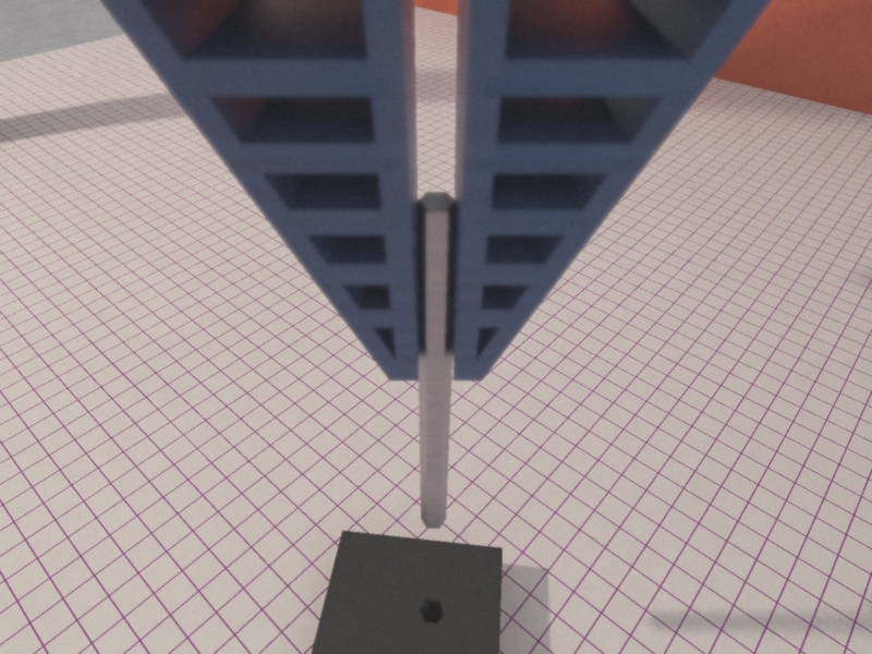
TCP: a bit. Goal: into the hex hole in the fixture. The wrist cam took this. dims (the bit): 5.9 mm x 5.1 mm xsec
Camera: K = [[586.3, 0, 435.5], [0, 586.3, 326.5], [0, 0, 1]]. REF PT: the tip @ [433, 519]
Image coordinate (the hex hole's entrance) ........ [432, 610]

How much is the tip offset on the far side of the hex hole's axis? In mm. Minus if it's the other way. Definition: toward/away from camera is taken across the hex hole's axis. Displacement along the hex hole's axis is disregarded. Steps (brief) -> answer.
Tip at [433, 519], hex hole at [432, 610]
Gap along the axis ≈ 44.2 mm
Pushed straight in, it lands at [433, 601]
Its miss has a component of 9.2 px to the far side
Scale that way ≈ 3.62 px/mm
Offset = 9.2 / 3.62 = 2.5 mm
Answer: 2.5
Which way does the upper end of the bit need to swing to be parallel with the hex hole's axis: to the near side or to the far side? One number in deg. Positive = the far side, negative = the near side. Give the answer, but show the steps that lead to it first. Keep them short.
If it were straight, the bit would be seen about 30° from end-on
It's seen about 29° from end-on
Its upper end leans 30 - 29 = 1° to the near side, so its tip points to the far side
Answer: 1
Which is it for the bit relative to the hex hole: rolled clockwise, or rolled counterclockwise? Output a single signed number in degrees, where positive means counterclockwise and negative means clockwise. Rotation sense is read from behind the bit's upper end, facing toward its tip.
7
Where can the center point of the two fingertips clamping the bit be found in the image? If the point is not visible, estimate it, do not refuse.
[436, 353]
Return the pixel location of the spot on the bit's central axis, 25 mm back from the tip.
[434, 456]
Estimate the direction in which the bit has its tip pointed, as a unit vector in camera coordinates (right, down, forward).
[-0.01, 0.74, 0.68]
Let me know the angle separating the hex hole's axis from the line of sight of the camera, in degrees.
22
